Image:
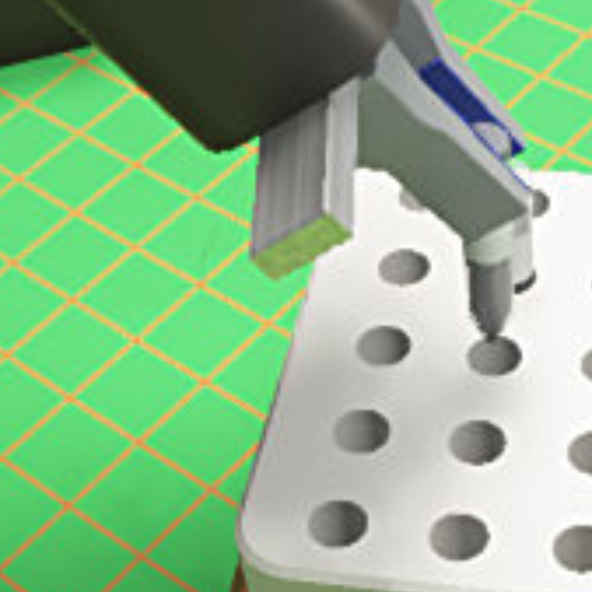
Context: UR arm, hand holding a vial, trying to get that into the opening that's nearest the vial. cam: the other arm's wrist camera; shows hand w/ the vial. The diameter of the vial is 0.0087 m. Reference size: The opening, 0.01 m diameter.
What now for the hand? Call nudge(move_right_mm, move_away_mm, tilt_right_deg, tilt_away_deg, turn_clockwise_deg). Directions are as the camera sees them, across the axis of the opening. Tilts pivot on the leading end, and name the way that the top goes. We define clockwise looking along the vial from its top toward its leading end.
nudge(0.3, -0.6, 0, 0, 0)
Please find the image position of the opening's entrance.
(494, 355)
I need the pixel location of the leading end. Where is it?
(492, 340)
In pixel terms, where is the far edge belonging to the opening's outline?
(493, 335)
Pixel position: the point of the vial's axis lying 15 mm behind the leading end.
(489, 280)
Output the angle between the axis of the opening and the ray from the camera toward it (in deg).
42
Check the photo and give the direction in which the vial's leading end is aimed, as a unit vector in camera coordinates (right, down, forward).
[0.00, 0.79, 0.62]
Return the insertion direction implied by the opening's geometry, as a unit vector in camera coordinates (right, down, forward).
[0.00, 0.78, 0.62]
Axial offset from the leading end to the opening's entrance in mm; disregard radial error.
3.4 mm
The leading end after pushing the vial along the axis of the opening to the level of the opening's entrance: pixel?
(493, 353)
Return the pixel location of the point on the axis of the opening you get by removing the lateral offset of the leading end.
(494, 342)
